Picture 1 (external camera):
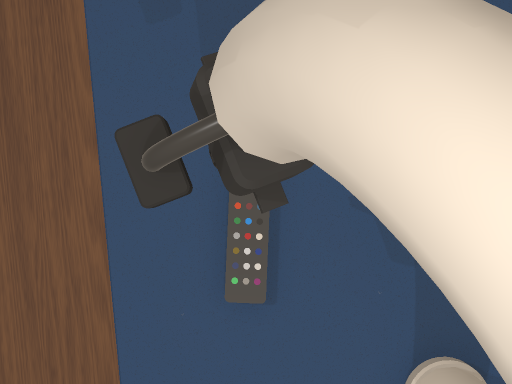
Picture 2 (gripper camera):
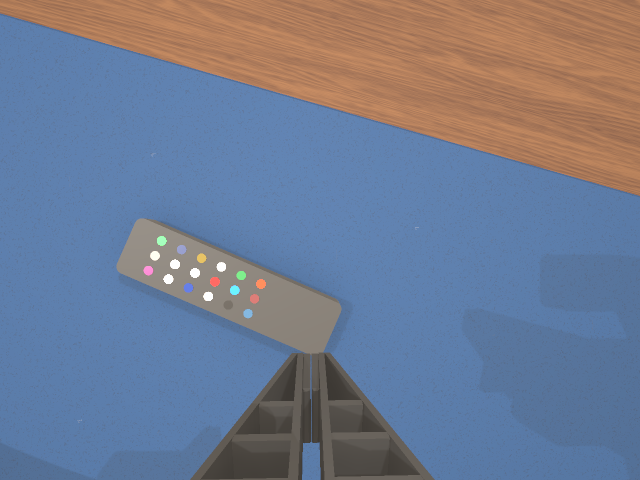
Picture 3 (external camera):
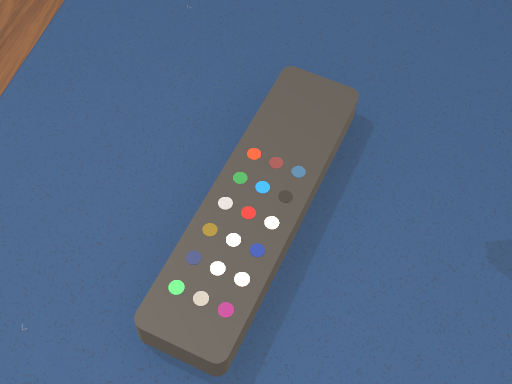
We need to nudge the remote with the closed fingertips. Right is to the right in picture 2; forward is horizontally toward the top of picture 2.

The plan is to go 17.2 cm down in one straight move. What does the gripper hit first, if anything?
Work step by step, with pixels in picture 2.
Path of the gripper's tip: (311, 377) to (310, 288)
Height above the table: 18.5 cm to 1.3 cm
After 16.6 cm, a finger hits the remote at (313, 298).
Answer: The remote
